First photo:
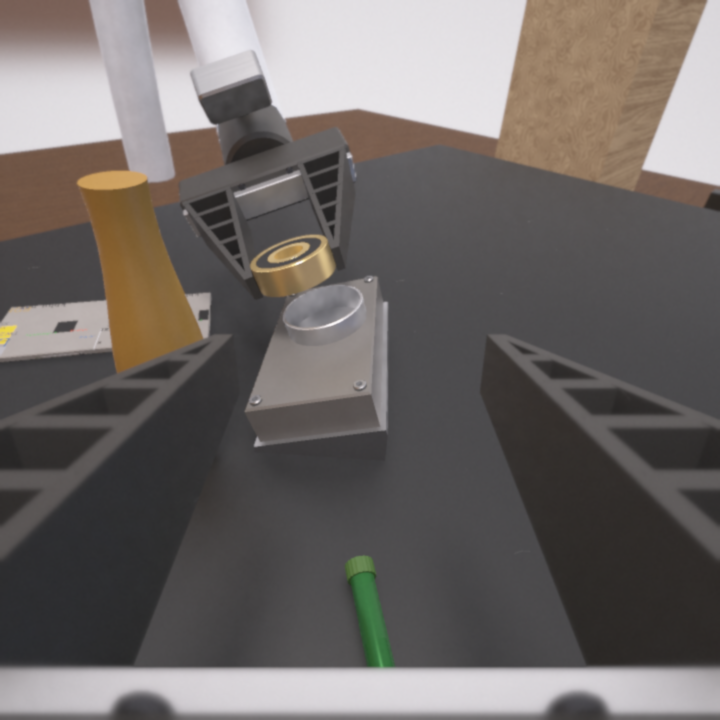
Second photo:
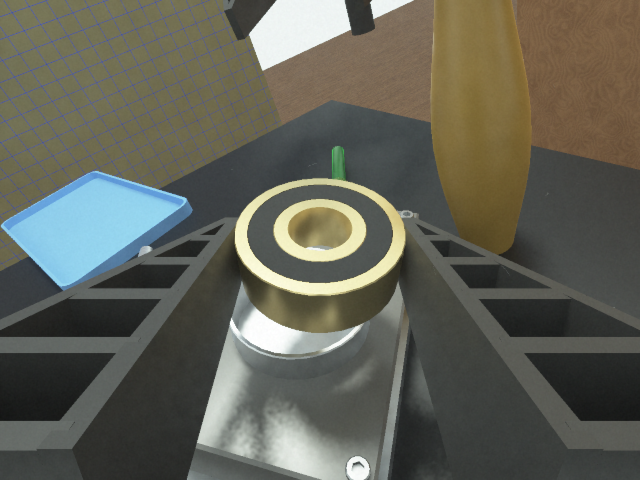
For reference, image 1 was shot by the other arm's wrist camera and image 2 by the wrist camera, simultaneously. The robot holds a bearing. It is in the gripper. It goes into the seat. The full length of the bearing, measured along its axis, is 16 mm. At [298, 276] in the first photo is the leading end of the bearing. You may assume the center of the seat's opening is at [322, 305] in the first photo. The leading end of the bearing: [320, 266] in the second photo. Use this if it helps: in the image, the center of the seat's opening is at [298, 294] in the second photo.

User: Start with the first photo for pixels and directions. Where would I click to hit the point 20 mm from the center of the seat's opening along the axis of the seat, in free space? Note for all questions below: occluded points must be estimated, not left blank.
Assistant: [312, 276]
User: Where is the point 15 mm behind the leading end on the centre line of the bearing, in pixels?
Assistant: [288, 253]
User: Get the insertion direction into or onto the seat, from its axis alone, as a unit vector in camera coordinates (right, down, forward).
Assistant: [0.23, 0.78, 0.58]
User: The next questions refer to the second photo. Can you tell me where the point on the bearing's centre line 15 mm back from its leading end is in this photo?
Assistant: [320, 229]
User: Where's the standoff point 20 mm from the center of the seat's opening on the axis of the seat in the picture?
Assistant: [293, 252]
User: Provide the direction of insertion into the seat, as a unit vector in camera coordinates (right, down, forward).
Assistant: [0.04, 0.75, 0.66]
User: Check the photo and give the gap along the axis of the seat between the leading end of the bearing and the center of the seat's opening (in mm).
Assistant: 19.7 mm
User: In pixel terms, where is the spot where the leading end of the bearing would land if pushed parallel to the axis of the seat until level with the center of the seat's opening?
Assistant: [322, 308]
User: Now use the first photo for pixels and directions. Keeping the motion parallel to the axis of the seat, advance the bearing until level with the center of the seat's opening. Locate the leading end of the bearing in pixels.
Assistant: [307, 305]
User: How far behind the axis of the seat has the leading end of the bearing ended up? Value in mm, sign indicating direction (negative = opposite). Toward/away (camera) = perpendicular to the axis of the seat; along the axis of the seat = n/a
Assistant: +6.3
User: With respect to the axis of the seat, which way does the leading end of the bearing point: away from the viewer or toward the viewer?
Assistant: Toward
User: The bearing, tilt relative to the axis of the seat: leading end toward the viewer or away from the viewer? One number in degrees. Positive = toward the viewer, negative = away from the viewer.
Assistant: +2.9
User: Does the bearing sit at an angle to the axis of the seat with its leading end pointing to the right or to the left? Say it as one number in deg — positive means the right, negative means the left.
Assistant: +2.2
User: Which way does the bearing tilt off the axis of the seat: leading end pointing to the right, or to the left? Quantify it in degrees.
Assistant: Right, 2.2 deg
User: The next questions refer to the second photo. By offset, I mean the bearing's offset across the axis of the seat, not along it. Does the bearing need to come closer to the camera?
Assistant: No.
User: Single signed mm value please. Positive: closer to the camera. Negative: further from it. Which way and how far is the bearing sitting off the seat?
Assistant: 6.8
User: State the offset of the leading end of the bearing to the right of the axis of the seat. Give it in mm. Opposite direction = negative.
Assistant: +7.8
